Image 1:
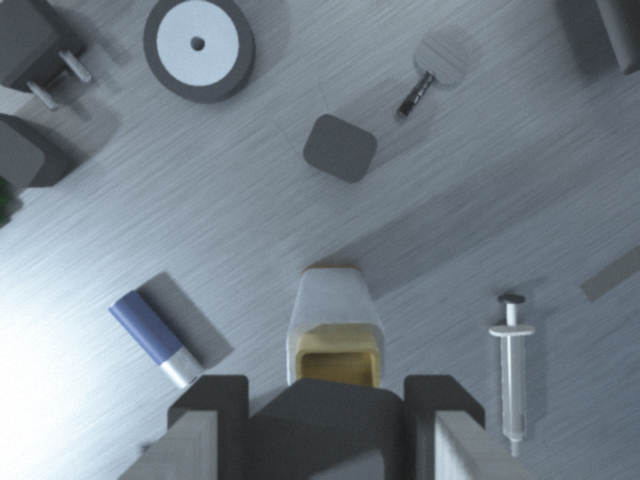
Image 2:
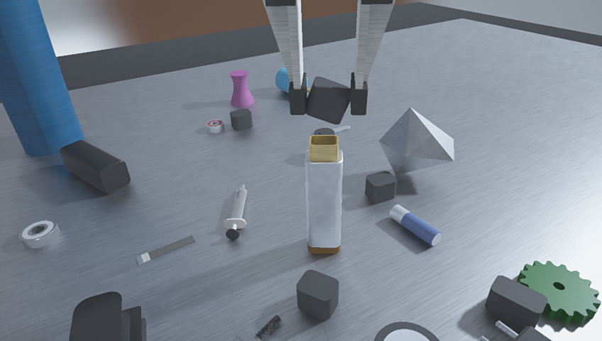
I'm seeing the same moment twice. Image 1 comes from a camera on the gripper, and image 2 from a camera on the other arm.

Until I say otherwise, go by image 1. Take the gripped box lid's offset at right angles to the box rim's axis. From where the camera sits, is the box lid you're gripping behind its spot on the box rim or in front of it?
Behind

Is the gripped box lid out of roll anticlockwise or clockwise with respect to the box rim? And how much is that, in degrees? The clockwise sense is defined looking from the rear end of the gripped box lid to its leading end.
clockwise, 1 degree

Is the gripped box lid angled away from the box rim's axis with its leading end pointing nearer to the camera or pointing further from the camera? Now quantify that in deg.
further, 5 degrees

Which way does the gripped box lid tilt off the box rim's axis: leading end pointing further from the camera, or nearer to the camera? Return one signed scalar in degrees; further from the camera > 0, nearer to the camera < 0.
5

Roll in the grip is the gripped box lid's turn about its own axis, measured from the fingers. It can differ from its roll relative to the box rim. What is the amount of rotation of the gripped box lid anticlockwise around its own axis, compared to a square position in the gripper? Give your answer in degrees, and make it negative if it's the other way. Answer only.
-1

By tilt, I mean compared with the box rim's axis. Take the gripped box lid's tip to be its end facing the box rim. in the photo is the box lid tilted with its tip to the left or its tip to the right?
right
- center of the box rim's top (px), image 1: (337, 378)
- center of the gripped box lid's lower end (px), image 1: (345, 431)
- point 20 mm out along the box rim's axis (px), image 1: (340, 415)
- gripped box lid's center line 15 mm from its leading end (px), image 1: (320, 465)
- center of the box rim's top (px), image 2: (323, 140)
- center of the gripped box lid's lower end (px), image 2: (322, 113)
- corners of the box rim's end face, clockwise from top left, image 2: (309, 135), (338, 135), (338, 145), (308, 145)
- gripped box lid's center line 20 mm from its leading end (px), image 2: (332, 89)
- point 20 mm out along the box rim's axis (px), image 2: (323, 115)
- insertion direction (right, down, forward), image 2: [0.03, 0.84, 0.54]
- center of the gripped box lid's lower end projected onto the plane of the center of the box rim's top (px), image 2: (322, 137)
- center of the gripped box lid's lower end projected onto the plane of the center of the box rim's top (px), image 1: (342, 392)

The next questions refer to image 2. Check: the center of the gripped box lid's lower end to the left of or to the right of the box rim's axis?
left

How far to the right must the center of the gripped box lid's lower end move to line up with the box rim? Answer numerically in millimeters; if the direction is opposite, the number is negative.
1

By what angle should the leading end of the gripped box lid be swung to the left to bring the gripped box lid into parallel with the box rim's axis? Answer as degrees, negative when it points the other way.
-21
